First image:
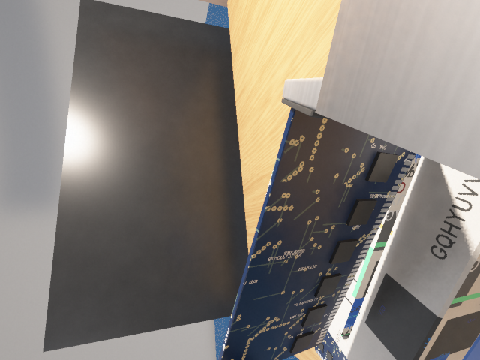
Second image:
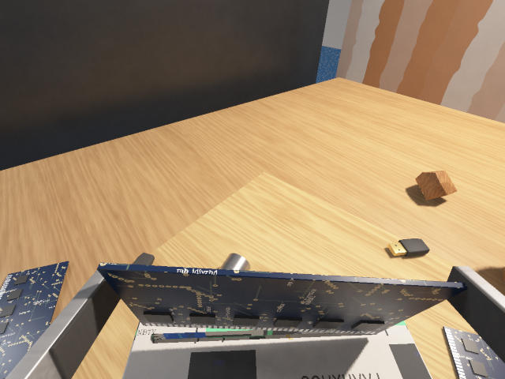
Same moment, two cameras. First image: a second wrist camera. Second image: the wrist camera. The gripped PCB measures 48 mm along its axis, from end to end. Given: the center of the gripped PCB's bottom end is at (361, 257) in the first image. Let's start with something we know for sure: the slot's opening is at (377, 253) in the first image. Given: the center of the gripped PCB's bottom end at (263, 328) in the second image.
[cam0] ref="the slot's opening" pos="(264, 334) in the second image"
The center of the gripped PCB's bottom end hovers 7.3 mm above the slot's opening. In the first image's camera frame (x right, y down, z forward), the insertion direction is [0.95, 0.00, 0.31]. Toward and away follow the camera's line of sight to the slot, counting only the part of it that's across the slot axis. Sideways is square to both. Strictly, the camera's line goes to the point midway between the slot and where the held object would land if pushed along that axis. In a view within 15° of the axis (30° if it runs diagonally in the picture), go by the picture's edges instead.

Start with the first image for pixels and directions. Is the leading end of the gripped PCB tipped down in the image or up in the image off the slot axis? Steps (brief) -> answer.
Leading end at (361, 257)
30 mm back along its center line: (296, 270)
If it were straight, that would be at (286, 268)
The difference has a component of 3.3 px down in the image
At about 3.56 px/mm, that's 3.3 / 3.56 = 0.9 mm
Its rear end leans asin(0.9 / 30) = 2° that way, so its leading end points up in the image
Answer: Up
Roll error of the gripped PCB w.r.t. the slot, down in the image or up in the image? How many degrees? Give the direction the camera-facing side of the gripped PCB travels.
Down, 2°
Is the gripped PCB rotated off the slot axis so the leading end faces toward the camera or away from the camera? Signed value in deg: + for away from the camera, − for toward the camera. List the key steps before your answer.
If it were straight, the gripped PCB would be seen about 47° from end-on
It's seen about 37° from end-on
Its rear end leans 47 - 37 = 10° toward the camera, so its leading end points away from the camera
Answer: 10
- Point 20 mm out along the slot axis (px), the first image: (331, 259)
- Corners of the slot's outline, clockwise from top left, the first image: (419, 129), (431, 131), (346, 342), (341, 334)
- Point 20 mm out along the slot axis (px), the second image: (266, 311)
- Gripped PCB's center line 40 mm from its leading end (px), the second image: (286, 288)
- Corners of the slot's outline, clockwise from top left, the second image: (152, 333), (372, 325), (376, 334), (150, 343)
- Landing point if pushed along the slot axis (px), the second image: (263, 335)
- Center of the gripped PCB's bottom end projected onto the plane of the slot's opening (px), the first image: (377, 255)
